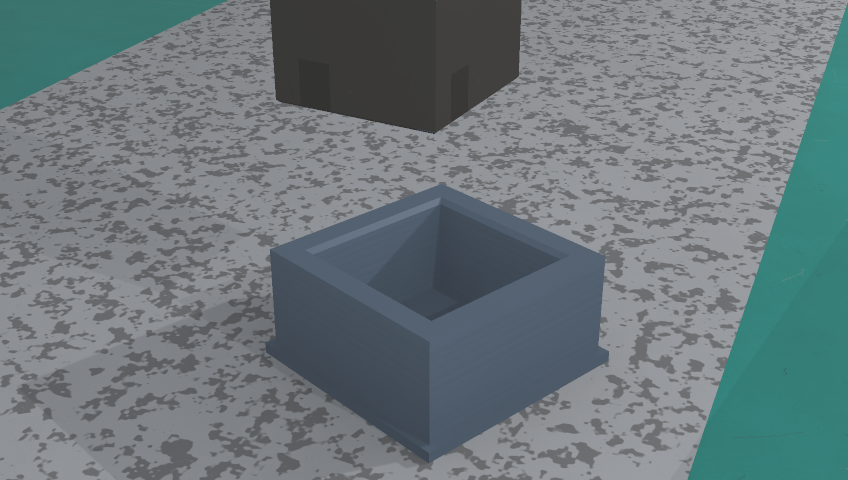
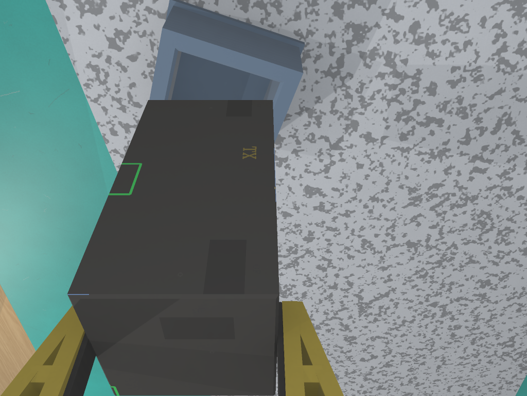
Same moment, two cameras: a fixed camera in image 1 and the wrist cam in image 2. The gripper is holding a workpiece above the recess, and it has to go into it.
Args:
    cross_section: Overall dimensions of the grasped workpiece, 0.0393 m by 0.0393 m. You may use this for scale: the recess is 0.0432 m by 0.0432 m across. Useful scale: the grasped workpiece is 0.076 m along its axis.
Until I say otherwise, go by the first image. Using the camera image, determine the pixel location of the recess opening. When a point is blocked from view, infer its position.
(436, 252)
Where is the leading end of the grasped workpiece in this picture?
(400, 90)
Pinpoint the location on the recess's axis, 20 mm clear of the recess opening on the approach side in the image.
(437, 177)
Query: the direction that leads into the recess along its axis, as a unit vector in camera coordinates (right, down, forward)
[0.00, 0.89, 0.46]
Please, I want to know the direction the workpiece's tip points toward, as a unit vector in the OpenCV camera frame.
[0.00, 0.89, 0.46]
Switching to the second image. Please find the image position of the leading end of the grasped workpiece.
(215, 150)
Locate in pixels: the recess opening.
(216, 112)
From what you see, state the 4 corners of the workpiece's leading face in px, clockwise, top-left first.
(150, 100), (270, 100), (269, 193), (167, 193)
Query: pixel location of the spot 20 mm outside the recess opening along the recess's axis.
(212, 137)
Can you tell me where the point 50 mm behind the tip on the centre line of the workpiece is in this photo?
(198, 260)
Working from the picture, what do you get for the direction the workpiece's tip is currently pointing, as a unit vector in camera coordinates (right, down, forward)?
[0.00, -0.65, 0.76]
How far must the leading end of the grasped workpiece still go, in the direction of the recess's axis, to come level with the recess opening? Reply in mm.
44.4 mm
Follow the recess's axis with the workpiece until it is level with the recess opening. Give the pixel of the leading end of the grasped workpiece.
(223, 91)
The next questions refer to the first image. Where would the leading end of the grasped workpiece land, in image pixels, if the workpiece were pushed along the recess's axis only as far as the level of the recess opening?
(402, 266)
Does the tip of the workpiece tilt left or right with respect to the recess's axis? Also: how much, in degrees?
0°
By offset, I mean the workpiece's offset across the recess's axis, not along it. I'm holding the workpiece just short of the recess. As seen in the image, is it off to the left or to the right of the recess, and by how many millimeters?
To the left, 8.3 mm
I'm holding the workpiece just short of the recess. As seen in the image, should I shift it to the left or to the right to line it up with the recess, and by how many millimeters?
To the right, 8.3 mm
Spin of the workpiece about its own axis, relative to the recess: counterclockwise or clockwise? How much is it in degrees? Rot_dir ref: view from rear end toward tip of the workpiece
counterclockwise, 18°
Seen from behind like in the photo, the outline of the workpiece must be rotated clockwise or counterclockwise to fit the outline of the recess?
clockwise
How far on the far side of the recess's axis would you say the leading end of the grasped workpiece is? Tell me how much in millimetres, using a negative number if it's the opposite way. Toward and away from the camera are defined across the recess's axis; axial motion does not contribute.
-7.3
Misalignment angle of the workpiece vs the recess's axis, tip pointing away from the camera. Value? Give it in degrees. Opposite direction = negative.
0
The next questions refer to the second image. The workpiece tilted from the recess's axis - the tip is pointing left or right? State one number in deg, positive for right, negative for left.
0
